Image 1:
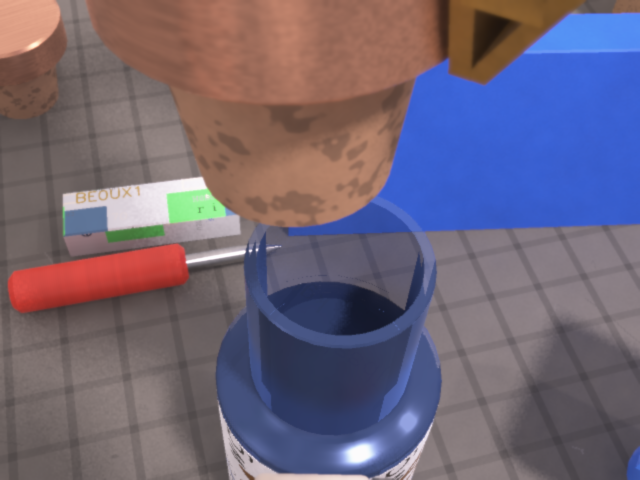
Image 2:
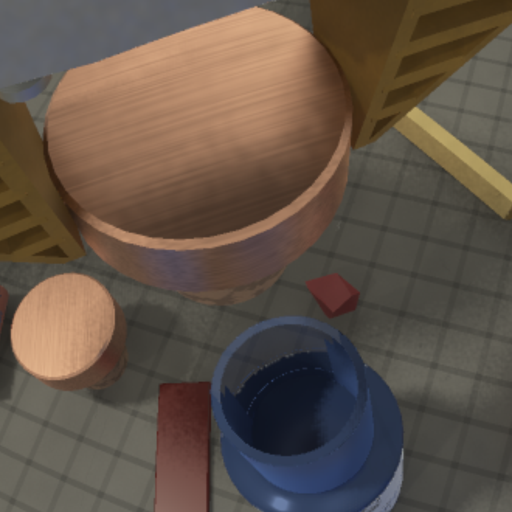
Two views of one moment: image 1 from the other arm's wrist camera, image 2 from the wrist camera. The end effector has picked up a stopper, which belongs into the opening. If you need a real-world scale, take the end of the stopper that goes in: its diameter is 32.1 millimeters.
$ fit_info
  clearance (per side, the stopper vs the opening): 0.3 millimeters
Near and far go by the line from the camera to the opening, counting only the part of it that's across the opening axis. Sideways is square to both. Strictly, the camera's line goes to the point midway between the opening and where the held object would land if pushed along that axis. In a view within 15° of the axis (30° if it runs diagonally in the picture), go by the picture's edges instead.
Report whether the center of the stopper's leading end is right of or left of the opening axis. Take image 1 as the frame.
Left

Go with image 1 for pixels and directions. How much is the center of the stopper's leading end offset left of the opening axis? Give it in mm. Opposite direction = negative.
8

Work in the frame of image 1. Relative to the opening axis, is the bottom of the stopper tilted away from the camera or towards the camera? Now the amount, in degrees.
Towards, 6°

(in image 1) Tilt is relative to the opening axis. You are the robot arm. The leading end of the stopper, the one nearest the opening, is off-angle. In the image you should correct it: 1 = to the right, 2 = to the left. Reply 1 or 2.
2

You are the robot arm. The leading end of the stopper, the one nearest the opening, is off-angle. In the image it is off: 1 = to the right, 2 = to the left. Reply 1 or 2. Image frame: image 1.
1

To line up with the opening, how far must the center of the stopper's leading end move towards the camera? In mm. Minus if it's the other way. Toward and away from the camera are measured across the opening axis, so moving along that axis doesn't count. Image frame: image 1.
-14

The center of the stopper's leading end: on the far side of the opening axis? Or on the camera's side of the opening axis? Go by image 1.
Camera's side
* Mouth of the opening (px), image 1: (340, 261)
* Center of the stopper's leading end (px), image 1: (295, 157)
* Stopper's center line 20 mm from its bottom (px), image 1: (290, 32)
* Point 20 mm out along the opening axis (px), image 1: (347, 196)
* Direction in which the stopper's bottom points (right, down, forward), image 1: [0.01, 0.67, 0.74]
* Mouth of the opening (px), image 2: (287, 388)
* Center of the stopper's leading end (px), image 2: (223, 241)
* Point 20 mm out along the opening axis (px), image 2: (274, 359)
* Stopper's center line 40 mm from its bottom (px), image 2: (193, 108)
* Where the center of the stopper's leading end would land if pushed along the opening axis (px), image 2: (264, 329)
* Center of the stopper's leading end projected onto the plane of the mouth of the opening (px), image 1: (292, 320)
